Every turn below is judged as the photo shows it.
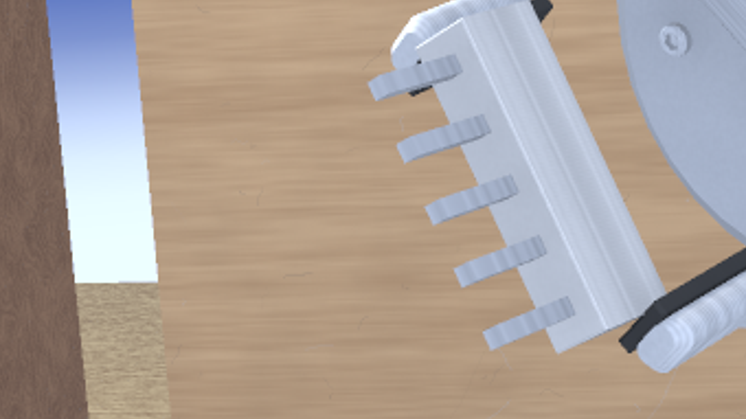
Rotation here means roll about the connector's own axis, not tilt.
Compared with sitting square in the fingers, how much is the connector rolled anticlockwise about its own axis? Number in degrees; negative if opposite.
-16
